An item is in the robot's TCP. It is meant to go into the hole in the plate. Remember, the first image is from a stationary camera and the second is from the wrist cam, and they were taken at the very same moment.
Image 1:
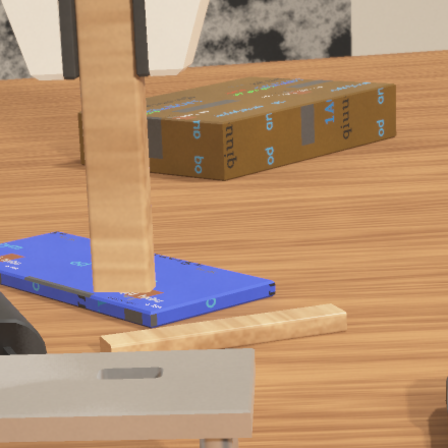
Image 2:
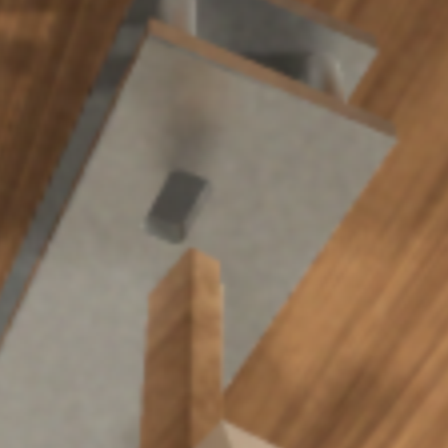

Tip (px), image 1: [124, 288]
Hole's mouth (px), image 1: [130, 373]
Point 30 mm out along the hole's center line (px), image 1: [119, 186]
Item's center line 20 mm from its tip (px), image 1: [116, 161]
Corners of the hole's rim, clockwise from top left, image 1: [99, 368], [164, 366], [161, 378], [95, 379]
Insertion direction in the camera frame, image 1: [0.08, 0.95, 0.29]
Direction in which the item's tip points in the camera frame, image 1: [0.08, 0.95, 0.29]
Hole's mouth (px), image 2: [177, 207]
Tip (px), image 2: [184, 281]
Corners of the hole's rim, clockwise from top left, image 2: [173, 166], [217, 183], [180, 246], [138, 230]
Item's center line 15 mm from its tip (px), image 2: [181, 369]
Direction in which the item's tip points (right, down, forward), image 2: [0.06, -0.70, 0.71]
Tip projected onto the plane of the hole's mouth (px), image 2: [186, 210]
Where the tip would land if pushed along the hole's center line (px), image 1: [129, 375]

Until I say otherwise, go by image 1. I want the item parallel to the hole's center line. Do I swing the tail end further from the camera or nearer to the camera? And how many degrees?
0 degrees

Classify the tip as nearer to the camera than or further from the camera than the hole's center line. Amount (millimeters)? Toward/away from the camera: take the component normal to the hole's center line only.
1 mm nearer

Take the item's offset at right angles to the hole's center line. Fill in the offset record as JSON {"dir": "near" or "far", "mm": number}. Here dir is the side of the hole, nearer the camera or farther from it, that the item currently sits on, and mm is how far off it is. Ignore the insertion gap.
{"dir": "near", "mm": 1}

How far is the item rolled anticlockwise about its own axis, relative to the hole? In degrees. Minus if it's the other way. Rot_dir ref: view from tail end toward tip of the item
-9

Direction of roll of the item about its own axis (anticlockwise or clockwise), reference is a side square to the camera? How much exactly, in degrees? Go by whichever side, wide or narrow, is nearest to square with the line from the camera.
15 degrees clockwise
